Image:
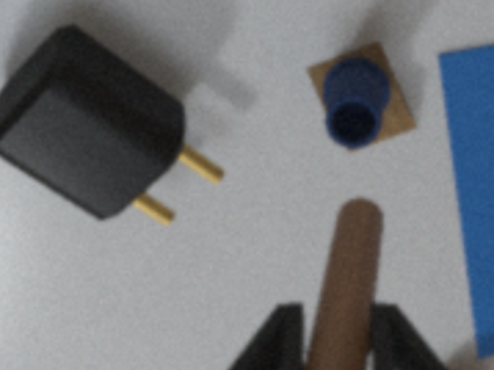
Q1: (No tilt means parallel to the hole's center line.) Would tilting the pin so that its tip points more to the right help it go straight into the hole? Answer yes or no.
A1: no
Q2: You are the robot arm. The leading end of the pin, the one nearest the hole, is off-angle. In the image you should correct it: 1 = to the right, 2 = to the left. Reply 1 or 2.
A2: 2
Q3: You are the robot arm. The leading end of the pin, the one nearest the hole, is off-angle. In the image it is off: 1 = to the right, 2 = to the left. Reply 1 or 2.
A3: 1
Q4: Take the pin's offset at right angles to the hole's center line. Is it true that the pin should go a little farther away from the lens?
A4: No
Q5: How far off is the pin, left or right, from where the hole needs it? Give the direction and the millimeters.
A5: 3 mm right
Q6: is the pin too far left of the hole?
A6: no
